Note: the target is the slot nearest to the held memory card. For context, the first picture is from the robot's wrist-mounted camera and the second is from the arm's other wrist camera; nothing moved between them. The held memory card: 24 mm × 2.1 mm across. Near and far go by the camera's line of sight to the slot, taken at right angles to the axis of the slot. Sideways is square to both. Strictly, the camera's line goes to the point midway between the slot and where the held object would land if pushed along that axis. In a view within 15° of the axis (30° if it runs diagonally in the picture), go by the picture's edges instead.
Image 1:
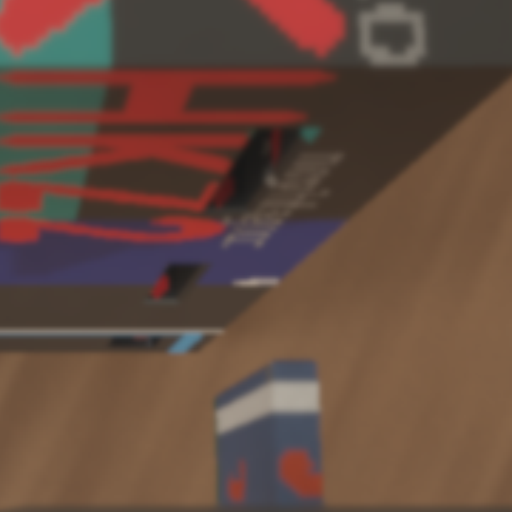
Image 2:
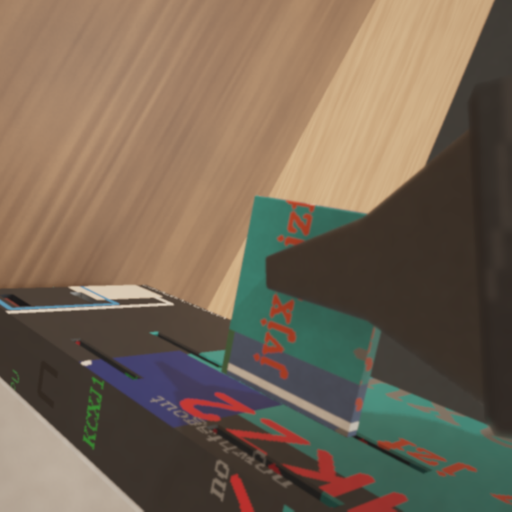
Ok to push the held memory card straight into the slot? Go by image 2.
Yes. It's lined up and straight, so slide it straight in.
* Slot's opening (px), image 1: (252, 176)
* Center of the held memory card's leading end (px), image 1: (258, 379)
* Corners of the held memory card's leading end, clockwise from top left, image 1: (213, 394), (271, 358), (317, 358), (249, 394)
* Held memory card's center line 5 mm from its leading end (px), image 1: (262, 476)
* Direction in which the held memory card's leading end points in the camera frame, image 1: [0.00, -0.96, 0.27]
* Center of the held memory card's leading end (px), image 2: (281, 400)
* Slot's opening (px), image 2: (268, 461)
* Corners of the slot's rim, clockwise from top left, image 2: (208, 427), (217, 425), (340, 502), (331, 506)
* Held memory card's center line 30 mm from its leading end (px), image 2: (320, 219)
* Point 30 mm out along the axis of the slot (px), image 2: (305, 287)
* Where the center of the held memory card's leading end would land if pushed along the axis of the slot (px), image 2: (268, 461)
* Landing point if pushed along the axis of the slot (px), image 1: (251, 176)
